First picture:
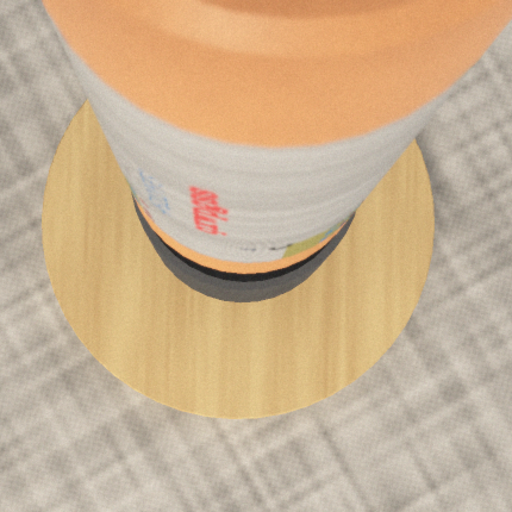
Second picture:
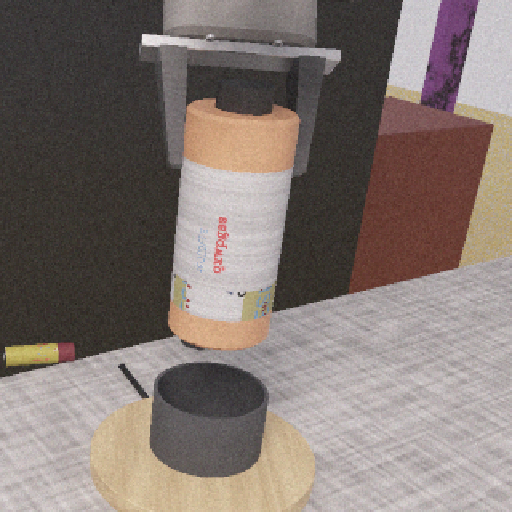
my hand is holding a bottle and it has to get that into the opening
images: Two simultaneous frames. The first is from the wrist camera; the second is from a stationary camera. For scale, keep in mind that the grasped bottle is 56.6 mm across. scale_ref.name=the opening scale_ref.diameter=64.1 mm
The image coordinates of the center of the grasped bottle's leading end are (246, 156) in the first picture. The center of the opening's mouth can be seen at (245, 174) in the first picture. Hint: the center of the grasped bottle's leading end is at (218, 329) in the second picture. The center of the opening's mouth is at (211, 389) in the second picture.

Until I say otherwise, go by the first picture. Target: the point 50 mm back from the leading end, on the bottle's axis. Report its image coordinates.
(257, 67)
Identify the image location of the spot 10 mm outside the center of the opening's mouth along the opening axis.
(246, 164)
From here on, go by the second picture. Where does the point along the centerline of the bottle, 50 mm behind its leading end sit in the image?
(227, 244)
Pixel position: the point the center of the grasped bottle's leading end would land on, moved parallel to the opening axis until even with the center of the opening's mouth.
(210, 395)
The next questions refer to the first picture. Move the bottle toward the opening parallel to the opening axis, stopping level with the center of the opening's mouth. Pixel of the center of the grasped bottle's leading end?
(242, 199)
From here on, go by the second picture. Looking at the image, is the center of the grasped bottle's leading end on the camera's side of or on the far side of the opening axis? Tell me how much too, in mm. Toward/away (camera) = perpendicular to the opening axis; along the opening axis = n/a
camera's side, 7.5 mm
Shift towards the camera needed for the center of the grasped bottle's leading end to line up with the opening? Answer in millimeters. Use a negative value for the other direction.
-7.5
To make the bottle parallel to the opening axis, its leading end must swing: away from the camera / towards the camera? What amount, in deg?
away, 1°
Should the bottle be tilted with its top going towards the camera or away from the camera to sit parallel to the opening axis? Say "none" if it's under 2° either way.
none
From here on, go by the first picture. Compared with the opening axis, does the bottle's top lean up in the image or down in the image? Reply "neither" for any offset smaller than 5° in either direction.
neither
